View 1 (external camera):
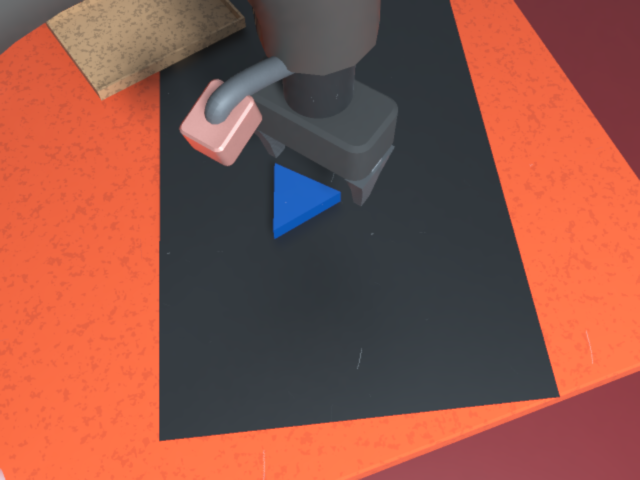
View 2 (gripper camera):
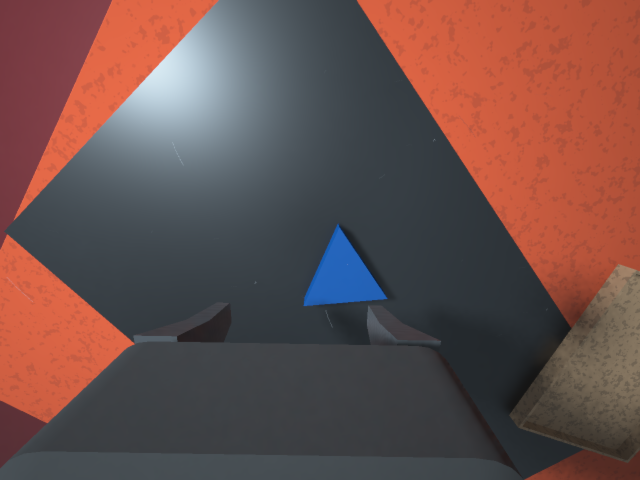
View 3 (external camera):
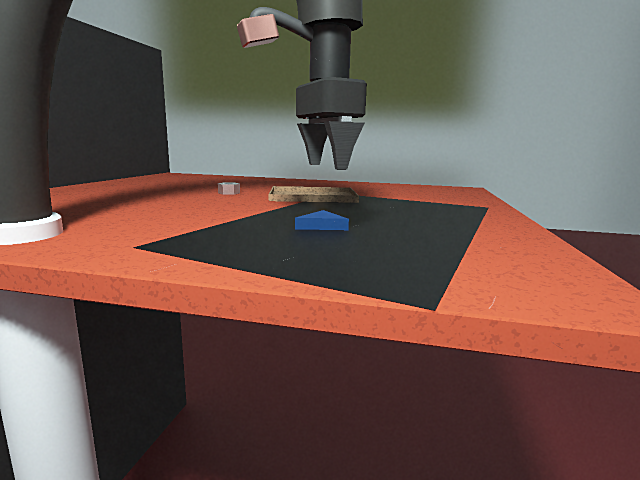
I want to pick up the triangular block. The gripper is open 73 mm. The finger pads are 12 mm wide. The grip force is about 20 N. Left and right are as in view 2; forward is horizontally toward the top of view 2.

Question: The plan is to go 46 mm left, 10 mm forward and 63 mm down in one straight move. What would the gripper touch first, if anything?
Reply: Nothing
